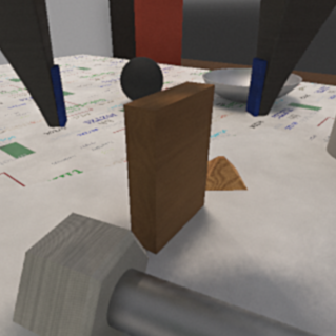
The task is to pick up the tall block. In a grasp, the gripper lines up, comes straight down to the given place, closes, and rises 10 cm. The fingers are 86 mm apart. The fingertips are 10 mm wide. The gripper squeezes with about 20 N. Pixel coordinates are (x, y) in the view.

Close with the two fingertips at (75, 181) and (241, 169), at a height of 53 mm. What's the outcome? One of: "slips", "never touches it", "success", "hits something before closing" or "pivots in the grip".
slips
